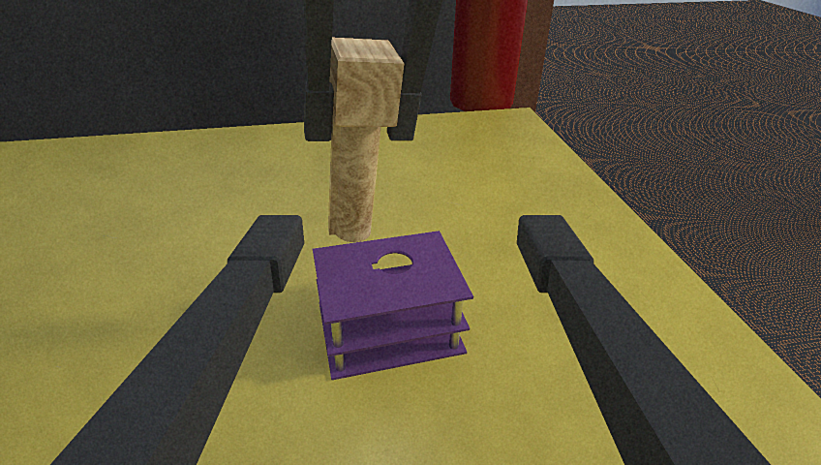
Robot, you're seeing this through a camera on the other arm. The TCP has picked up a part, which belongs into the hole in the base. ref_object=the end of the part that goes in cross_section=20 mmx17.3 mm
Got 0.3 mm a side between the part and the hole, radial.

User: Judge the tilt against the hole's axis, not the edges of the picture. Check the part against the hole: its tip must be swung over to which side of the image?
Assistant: Right
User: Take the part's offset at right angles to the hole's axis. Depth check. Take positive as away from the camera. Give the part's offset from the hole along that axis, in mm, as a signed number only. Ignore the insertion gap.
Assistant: -4.6
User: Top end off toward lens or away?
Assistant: toward
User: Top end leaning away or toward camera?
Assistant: toward
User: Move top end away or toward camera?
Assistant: away
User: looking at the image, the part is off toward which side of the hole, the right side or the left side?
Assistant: the left side
